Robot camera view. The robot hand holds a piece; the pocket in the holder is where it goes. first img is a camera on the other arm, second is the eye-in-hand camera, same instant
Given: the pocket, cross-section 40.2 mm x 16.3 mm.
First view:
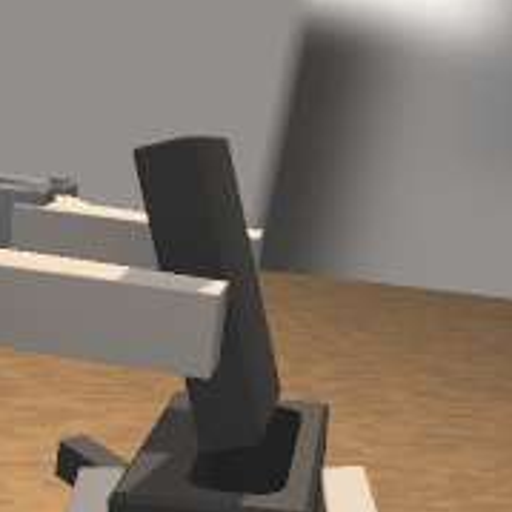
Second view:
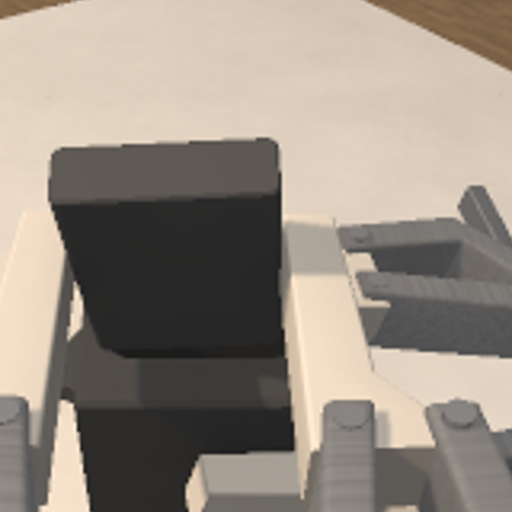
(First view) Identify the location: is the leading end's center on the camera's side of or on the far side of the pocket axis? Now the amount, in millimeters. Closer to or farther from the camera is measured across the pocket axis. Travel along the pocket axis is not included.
Far side, 5 mm
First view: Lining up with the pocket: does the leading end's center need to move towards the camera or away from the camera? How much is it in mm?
Towards, 5 mm
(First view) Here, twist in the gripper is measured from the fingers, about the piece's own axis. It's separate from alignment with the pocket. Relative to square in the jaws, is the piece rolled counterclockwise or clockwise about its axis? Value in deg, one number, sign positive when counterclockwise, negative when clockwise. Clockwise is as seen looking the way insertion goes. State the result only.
+1
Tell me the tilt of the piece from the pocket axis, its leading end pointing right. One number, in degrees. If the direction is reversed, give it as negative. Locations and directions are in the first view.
+15
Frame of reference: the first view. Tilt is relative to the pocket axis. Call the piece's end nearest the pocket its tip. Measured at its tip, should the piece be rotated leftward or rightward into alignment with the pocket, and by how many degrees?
Leftward, 15°
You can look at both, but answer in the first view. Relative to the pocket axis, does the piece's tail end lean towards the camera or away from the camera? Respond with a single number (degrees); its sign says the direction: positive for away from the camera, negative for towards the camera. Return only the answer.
+6
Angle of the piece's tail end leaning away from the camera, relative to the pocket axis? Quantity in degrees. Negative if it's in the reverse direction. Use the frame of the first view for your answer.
+6
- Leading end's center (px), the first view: (245, 420)
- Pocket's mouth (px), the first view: (249, 443)
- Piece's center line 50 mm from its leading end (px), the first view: (184, 147)
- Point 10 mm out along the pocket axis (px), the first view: (252, 390)
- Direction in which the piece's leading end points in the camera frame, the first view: [0.21, 0.95, 0.21]
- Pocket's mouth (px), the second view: (213, 325)
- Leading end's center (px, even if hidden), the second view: (188, 323)
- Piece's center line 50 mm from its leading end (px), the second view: (163, 173)
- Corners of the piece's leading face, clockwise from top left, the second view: (101, 304), (275, 297), (277, 342), (99, 349)
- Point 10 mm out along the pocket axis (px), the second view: (214, 289)
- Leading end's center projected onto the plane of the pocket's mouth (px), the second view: (188, 332)
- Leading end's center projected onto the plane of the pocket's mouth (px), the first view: (244, 432)
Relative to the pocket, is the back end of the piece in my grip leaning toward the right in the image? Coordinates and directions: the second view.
No
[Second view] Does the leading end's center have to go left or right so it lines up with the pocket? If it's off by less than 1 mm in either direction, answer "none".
Right
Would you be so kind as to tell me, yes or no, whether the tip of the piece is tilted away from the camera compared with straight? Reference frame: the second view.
Yes
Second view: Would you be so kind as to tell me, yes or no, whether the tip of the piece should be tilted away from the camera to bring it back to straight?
No
